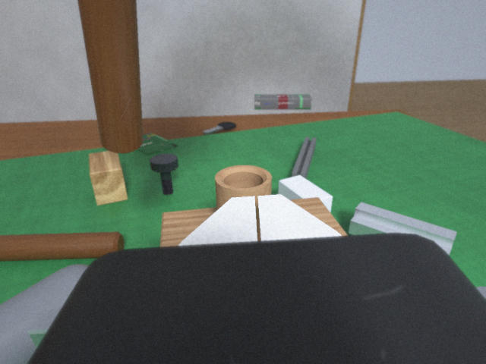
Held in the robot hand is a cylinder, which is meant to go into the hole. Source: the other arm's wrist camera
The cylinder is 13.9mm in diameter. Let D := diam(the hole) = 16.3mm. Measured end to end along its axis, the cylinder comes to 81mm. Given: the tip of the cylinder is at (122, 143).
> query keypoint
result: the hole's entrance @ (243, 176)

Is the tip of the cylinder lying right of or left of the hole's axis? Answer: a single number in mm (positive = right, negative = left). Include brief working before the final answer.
Leading end at (122, 143), hole at (243, 176)
Gap along the axis ≈ 20.1 mm
Pushed straight in, it lands at (132, 194)
Its miss has a component of 112.2 px left
Scale that way ≈ 2.56 px/mm
Offset = 112.2 / 2.56 = 43.8 mm
So: -43.8

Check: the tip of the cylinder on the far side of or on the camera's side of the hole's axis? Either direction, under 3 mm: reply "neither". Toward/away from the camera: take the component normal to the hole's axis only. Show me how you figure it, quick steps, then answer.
Leading end at (122, 143), hole at (243, 176)
Gap along the axis ≈ 20.1 mm
Pushed straight in, it lands at (132, 194)
Its miss has a component of 6.8 px towards the camera
Scale that way ≈ 1.16 px/mm
Offset = 6.8 / 1.16 = 5.9 mm
So: camera's side

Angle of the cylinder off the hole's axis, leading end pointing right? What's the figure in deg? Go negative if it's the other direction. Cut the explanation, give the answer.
-7

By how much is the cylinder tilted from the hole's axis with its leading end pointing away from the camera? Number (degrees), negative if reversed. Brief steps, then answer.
If it were straight, the cylinder would be seen about 71° from end-on
It's seen about 51° from end-on
Its upper end leans 71 - 51 = 20° towards the camera, so its leading end points away from the camera
So: +20

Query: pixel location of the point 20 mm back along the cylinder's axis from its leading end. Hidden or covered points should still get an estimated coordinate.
(117, 93)

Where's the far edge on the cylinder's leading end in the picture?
(124, 134)

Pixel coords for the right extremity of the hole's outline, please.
(262, 175)

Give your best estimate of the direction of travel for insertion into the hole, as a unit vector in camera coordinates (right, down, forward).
[0.01, 0.89, 0.46]

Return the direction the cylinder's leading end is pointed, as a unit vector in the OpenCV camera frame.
[-0.17, 0.70, 0.69]

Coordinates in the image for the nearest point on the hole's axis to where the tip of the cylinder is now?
(242, 130)
